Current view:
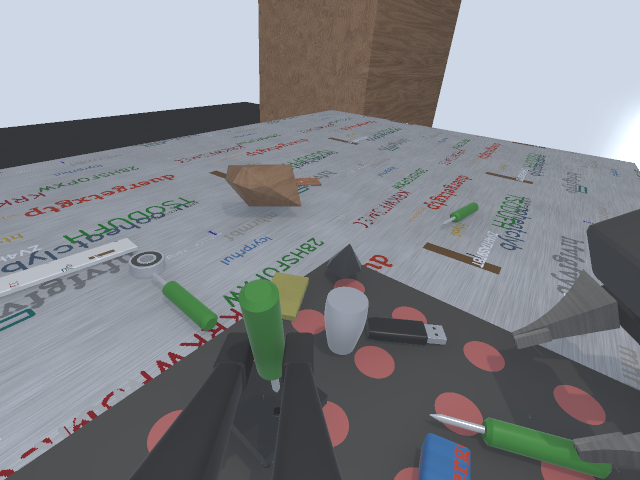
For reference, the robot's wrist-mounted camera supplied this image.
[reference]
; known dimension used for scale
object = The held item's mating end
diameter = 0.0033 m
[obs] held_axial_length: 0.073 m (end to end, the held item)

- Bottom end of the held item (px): (277,391)
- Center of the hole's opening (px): (277,410)
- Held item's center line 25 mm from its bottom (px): (272,366)
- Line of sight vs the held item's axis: 21°
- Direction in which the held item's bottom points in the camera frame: [0.00, 0.71, 0.71]
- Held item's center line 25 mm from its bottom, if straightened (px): (277,351)

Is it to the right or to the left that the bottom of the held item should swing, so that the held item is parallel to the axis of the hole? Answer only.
Left

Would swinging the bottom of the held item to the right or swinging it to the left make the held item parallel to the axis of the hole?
Left

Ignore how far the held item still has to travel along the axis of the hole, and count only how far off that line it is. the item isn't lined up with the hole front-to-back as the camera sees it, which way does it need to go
forward, toward the camera

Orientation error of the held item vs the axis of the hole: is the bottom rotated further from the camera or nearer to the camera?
Further

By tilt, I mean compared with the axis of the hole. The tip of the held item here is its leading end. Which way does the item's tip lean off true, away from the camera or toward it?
Away
